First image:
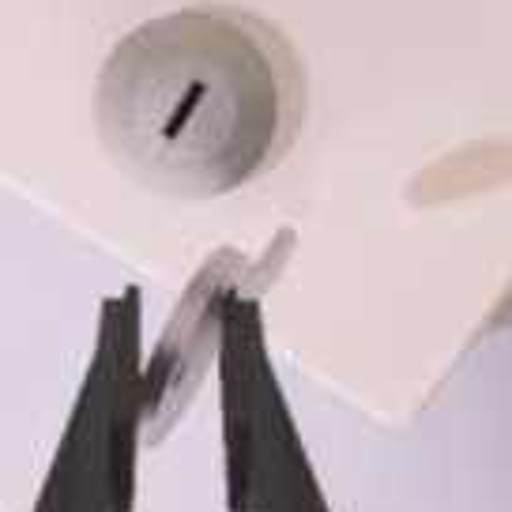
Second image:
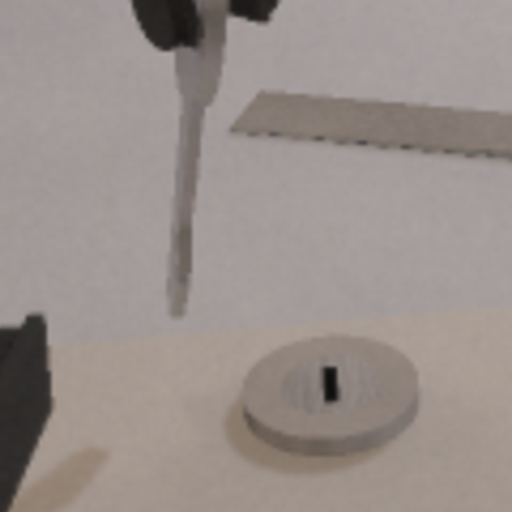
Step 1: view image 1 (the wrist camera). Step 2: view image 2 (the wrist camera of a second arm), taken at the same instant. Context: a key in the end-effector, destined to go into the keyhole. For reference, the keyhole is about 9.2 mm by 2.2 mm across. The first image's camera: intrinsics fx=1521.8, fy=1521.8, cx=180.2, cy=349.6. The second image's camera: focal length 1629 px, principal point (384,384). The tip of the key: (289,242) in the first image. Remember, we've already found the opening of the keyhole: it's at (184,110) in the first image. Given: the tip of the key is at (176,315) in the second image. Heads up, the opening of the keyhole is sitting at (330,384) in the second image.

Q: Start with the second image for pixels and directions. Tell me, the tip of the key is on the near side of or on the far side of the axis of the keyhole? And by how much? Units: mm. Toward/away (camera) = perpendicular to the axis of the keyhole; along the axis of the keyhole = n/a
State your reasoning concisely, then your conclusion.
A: Leading end at (176,315), keyhole at (330,384)
Gap along the axis ≈ 10.3 mm
Pushed straight in, it lands at (184,373)
Its miss has a component of 28.0 px to the far side
Scale that way ≈ 3.8 px/mm
Offset = 28.0 / 3.8 = 7.4 mm
So: far side, 7.4 mm

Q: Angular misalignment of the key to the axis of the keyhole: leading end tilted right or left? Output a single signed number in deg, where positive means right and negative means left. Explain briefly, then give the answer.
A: Leading end at (176,315)
30 mm back along its center line: (192,114)
If it were straight, that would be at (148,130)
The difference has a component of 43.6 px right
At about 7.27 px/mm, that's 43.6 / 7.27 = 6.0 mm
Its tail end leans asin(6.0 / 30) = 12° that way, so its leading end points left
So: -12

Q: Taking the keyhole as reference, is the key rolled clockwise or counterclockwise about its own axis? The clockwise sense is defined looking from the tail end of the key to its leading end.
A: counterclockwise

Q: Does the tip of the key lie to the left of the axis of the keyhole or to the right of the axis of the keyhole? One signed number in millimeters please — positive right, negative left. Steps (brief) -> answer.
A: Leading end at (176,315), keyhole at (330,384)
Gap along the axis ≈ 10.3 mm
Pushed straight in, it lands at (184,373)
Its miss has a component of 143.3 px left
Scale that way ≈ 6.72 px/mm
Offset = 143.3 / 6.72 = 21.3 mm
So: -21.3

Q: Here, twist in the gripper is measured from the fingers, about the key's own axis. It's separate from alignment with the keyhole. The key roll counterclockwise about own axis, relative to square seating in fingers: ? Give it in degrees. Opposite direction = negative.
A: -20

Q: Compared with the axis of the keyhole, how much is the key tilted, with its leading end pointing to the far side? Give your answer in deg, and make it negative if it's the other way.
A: -13
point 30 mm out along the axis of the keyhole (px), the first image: (173,136)
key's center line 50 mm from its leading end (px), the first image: (170,366)
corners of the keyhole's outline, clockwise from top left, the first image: (194,78), (208,86), (173,141), (160,133)
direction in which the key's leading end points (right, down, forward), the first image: [0.32, -0.33, 0.89]
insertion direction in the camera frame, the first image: [0.04, -0.26, 0.96]
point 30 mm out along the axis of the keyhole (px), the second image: (315,206)
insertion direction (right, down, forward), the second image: [0.05, 0.82, 0.57]
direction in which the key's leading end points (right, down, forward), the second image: [-0.12, 0.93, 0.36]
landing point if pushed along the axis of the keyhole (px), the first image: (288,228)
